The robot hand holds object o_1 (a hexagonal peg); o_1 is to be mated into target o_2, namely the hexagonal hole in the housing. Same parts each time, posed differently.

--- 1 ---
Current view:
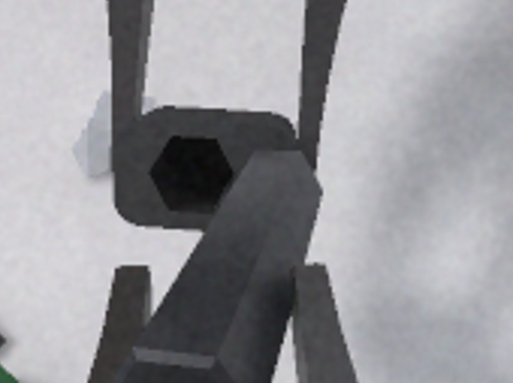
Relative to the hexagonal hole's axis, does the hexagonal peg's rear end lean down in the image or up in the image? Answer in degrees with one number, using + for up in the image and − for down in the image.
-8

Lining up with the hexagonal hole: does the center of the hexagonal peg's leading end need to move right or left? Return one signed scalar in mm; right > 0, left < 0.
-21.2

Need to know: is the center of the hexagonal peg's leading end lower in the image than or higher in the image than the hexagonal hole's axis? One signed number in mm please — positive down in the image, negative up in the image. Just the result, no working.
1.7

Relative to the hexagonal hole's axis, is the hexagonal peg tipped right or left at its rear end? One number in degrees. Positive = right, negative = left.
-7

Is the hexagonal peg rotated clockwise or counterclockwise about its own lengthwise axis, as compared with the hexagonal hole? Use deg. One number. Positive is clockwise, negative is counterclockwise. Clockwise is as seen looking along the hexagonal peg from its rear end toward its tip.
-3
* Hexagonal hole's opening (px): [192, 175]

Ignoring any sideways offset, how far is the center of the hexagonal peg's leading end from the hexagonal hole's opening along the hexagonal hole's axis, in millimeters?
Can't tell exactly when looking along the axis: roughly 0 to 7 mm. A look from the side would settle it.

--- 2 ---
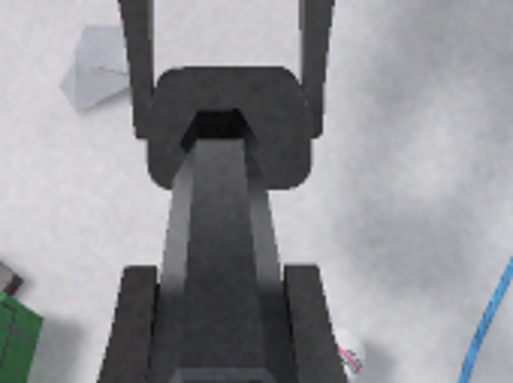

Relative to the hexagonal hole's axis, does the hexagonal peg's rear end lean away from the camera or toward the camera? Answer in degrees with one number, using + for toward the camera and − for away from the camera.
0

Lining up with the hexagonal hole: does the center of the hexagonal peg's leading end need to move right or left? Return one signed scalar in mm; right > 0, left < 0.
0.0

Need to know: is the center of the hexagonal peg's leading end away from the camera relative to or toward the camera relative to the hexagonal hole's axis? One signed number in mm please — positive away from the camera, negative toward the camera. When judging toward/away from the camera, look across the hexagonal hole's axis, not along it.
0.0

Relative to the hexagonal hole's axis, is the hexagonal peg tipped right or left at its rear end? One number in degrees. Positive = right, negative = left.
0

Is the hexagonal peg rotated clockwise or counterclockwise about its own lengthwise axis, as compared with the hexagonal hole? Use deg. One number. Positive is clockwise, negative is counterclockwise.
0
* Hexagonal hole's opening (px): [219, 143]
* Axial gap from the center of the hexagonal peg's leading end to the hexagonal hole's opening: 23.4 mm

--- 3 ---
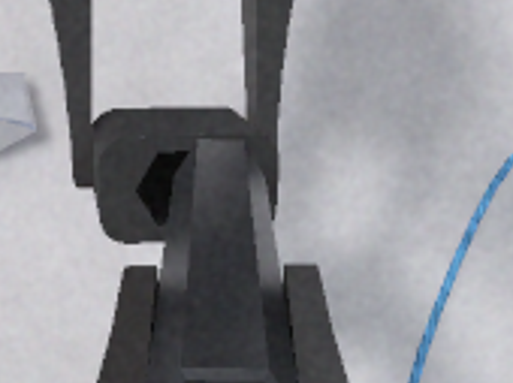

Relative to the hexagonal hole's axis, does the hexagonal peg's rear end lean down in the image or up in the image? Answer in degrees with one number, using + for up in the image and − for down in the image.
-5

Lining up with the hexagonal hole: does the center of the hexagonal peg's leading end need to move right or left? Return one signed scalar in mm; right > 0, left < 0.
-8.8

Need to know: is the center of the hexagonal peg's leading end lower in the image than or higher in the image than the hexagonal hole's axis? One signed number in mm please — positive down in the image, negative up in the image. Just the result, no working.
-4.4

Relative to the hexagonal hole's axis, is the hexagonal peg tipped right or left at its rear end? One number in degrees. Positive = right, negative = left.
-13

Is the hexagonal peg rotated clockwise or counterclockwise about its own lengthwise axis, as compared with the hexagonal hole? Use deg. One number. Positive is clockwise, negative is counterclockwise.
-1
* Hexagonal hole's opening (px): [179, 188]
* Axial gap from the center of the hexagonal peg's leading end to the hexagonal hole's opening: 5.3 mm

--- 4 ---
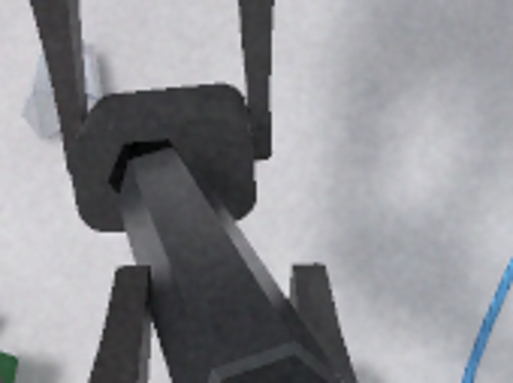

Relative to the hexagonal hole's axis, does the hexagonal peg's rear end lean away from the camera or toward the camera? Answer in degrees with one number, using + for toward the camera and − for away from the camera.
6

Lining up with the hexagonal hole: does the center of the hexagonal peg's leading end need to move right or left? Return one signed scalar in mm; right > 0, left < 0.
-2.6

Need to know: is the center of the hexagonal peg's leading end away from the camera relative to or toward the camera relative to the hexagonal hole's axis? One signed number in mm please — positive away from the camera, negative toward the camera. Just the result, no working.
0.2

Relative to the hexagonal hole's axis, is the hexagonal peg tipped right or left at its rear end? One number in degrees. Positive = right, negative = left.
12

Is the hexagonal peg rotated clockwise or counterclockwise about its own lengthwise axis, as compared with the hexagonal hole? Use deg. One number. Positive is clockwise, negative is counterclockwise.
-8
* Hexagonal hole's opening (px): [151, 177]
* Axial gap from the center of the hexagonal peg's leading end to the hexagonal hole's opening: 4.5 mm

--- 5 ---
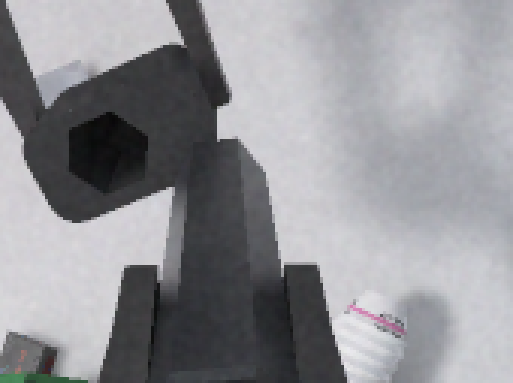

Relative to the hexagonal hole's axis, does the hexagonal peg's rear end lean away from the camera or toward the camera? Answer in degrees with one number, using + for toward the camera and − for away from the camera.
0

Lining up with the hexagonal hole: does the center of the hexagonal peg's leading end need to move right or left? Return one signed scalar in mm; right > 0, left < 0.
-27.3

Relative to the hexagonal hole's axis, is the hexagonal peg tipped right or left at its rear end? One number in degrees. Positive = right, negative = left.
0

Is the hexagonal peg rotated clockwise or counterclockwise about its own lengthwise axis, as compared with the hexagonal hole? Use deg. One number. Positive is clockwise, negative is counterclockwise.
17
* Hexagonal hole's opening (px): [107, 153]
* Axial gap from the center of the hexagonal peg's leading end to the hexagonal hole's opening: 1.8 mm
